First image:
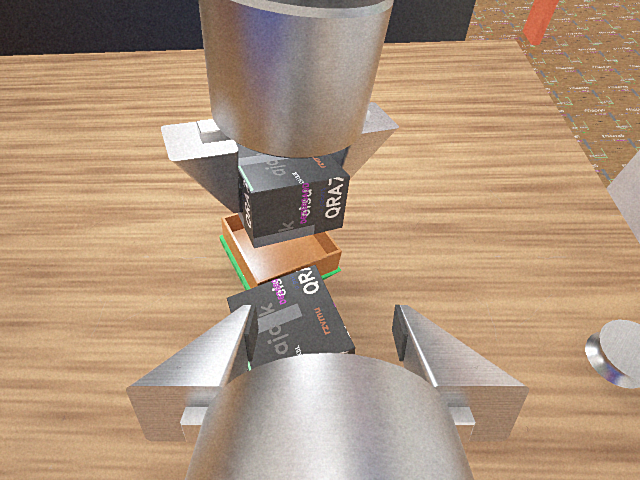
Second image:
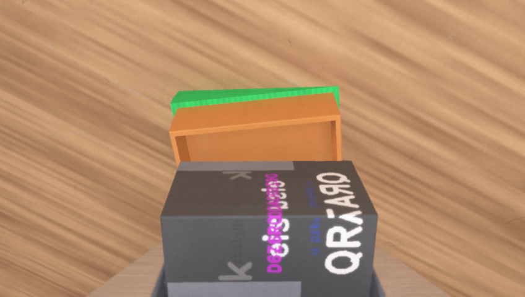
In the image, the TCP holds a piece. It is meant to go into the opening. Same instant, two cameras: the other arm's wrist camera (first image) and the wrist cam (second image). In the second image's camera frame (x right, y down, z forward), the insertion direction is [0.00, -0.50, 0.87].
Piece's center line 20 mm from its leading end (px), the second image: (267, 270)
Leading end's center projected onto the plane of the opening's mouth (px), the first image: (282, 234)
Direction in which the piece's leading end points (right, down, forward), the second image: [-0.01, -0.37, 0.93]
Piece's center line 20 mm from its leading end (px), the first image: (284, 183)
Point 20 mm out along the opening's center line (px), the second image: (263, 228)
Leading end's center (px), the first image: (283, 211)
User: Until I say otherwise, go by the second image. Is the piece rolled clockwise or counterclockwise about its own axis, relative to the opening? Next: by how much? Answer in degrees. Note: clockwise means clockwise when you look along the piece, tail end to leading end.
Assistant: 6 degrees clockwise
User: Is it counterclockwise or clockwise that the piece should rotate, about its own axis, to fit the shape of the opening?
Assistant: Counterclockwise
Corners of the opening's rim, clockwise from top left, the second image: (174, 136), (335, 120), (340, 245), (202, 257)
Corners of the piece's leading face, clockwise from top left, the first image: (229, 195), (306, 181), (342, 228), (254, 249)
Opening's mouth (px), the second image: (263, 194)
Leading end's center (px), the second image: (265, 234)
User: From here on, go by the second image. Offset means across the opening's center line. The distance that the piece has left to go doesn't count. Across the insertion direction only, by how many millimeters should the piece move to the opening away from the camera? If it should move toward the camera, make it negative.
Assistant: -1 mm
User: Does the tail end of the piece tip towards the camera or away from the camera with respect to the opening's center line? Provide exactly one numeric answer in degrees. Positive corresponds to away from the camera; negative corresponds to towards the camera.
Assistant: -8
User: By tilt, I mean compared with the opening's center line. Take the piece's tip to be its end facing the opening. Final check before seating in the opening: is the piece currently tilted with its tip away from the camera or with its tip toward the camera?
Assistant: It is tilted with its tip 8° away from the camera.
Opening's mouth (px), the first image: (280, 233)
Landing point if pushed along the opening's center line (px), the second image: (264, 197)
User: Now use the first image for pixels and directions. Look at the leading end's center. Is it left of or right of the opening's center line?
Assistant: Right
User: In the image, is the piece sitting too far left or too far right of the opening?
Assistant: Right
